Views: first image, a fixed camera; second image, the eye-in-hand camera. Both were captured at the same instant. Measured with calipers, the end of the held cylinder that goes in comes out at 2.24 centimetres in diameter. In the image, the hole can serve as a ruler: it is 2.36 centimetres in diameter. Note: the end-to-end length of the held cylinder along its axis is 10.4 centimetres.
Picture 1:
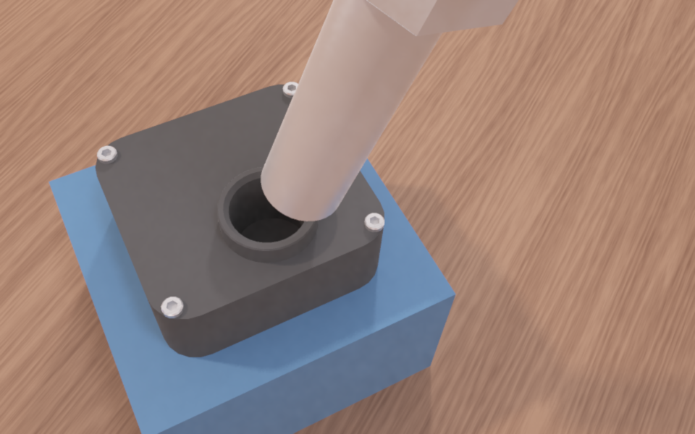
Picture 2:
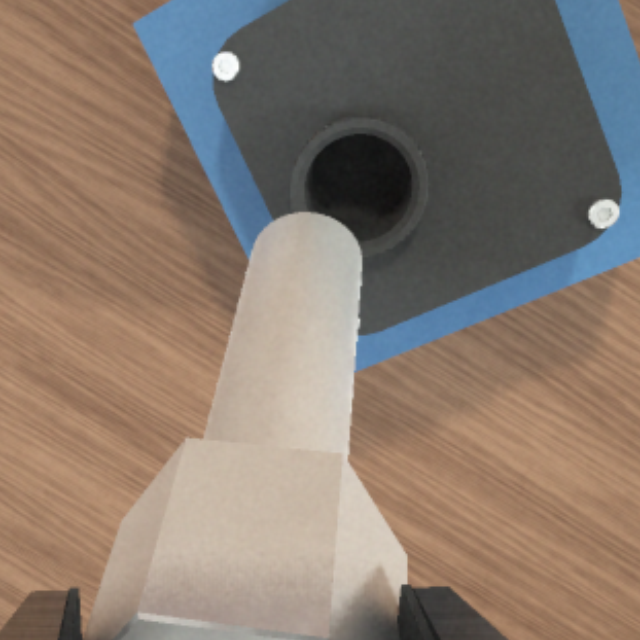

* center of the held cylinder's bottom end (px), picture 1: (302,185)
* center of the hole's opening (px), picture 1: (267,206)
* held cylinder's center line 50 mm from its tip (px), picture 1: (367,55)
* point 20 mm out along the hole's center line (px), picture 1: (264,166)
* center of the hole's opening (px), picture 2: (357,190)
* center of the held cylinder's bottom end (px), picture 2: (305,262)
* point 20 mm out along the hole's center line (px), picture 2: (353,206)
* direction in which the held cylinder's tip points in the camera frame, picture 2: [0.19, -0.63, 0.75]
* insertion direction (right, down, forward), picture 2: [0.21, -0.38, 0.90]
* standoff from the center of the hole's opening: 2.4 cm
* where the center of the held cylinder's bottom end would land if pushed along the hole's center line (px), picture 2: (315,238)
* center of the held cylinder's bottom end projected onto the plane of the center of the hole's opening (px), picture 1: (303,232)
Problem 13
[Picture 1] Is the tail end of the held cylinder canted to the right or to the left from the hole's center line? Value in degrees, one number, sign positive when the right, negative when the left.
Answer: 17
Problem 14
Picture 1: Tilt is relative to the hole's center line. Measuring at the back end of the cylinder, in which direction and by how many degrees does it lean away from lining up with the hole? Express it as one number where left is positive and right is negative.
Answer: -17°
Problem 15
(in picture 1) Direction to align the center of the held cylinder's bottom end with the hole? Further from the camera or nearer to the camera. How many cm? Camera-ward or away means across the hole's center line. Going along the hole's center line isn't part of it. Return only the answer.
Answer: further, 1.0 cm
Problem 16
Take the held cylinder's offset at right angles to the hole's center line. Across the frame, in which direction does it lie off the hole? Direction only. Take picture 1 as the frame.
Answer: right
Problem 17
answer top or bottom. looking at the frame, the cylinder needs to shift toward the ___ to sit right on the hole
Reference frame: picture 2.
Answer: top
